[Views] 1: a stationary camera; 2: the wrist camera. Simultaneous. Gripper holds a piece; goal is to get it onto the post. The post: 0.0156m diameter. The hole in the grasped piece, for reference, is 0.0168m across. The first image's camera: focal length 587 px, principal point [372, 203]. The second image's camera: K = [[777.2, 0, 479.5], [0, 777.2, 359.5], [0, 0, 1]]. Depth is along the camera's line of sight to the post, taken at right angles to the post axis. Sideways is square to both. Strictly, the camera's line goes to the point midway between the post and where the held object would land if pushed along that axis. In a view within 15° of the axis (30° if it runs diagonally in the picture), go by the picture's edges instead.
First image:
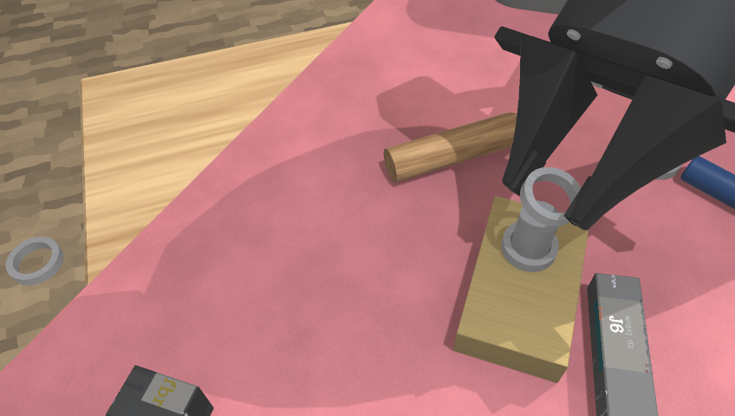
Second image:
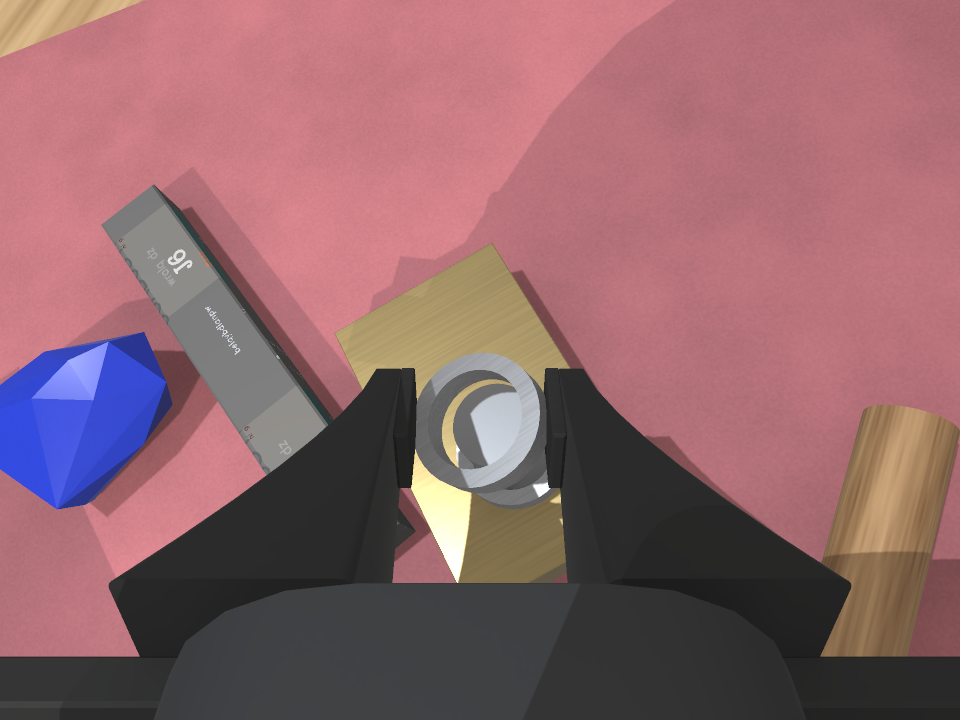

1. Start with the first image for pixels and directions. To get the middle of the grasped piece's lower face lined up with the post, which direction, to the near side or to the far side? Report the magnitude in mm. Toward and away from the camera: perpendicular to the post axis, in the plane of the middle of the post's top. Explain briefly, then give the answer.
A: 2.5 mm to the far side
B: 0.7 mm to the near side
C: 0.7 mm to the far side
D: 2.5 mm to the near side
The first image: lower end at [548, 199], post at [540, 216]
The second image: lower end at [486, 426], post at [495, 424]
Let g be the gap along the axis, d the offset away from the first image's camera, and s the offset to the right in the first image
s ≈ 1.0 mm
In the first image it looks 7.1 mm out along the axis: 0.62 g + 0.78 d = 7.1
In the second image it looks 0.5 mm out along the axis: 0.32 g - 0.93 d + 0.18 s = 0.5
Solving: g = 8.3 mm, d = 2.5 mm
Answer: D
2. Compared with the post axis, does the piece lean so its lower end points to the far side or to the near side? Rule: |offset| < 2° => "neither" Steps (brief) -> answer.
Lower end at [548, 199]
10 mm back along its center line: [559, 186]
If it were straight, that would be at [554, 183]
The difference has a component of 1.7 px to the near side
At about 2.05 px/mm, that's 1.7 / 2.05 = 0.8 mm
Its top leans asin(0.8 / 10) = 5° that way, so its lower end points to the far side
Answer: Far side
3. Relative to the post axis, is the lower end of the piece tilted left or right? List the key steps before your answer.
Lower end at [548, 199]
10 mm back along its center line: [559, 186]
If it were straight, that would be at [554, 183]
The difference has a component of 5.3 px right
At about 2.83 px/mm, that's 5.3 / 2.83 = 1.9 mm
Its top leans asin(1.9 / 10) = 11° that way, so its lower end points left
Answer: Left
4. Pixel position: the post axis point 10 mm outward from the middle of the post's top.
[545, 201]
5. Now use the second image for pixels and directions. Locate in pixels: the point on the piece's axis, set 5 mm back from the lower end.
[474, 419]
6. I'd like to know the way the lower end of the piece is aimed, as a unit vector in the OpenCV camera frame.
[0.39, 0.33, 0.86]
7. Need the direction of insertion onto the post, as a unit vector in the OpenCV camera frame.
[0.20, 0.34, 0.92]
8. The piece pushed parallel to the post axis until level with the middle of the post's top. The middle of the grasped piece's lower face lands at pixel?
[495, 438]
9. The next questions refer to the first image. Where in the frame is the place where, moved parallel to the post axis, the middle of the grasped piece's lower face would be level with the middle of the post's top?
[544, 212]
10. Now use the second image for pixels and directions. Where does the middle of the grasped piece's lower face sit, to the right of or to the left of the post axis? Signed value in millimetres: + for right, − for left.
0.0
